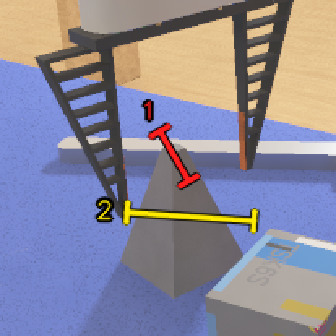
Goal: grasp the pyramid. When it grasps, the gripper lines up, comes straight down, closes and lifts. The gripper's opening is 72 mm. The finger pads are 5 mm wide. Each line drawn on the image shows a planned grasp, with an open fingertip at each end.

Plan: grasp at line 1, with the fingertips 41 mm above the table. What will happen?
A finger hits the pyramid on the way in.
